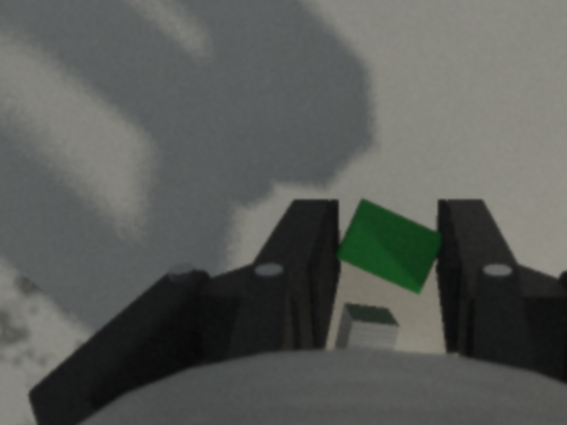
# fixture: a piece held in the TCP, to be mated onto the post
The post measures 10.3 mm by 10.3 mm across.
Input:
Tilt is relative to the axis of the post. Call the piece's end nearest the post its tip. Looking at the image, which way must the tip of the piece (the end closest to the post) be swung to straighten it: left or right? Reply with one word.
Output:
right

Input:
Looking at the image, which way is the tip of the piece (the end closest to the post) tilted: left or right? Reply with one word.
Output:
left

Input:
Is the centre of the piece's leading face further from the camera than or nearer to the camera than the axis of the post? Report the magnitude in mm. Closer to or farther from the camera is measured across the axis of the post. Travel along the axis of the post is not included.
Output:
9 mm further

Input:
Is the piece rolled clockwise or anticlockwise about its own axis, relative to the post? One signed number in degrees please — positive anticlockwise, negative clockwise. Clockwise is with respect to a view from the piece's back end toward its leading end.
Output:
-15

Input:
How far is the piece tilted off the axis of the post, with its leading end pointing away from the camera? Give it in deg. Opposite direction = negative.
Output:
-15

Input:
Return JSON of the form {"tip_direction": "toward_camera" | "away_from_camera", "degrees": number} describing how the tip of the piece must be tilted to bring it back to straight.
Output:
{"tip_direction": "away_from_camera", "degrees": 15}

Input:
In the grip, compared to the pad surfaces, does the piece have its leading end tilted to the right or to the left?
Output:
left

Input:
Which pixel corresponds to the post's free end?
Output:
(371, 314)

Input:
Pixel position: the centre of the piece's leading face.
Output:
(375, 273)

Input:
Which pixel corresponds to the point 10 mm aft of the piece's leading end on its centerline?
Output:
(393, 233)

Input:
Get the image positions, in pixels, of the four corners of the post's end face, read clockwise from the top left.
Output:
(344, 302), (388, 308), (400, 326), (353, 320)

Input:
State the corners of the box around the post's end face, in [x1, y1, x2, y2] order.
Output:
[344, 302, 400, 326]

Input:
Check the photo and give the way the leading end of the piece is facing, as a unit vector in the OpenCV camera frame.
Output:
[-0.41, 0.91, -0.06]

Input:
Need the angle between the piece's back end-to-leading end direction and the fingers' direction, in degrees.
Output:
111

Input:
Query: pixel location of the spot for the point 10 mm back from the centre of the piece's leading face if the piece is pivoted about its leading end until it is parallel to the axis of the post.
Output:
(385, 231)

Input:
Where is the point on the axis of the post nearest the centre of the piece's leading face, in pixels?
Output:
(377, 286)

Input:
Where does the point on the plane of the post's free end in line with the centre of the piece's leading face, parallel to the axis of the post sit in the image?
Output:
(369, 300)
